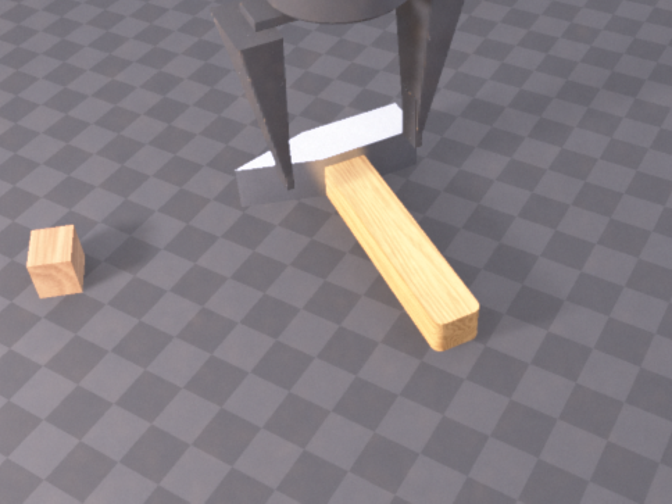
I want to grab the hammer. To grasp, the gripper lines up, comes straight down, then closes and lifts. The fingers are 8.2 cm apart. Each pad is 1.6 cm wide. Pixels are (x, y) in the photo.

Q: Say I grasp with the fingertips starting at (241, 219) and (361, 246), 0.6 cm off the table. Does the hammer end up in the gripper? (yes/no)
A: no
